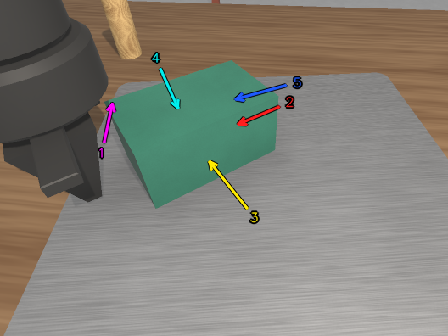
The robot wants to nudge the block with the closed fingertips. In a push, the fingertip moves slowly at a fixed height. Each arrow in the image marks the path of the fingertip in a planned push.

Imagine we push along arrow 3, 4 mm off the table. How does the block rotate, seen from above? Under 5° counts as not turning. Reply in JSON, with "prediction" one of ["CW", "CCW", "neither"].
{"prediction": "neither"}
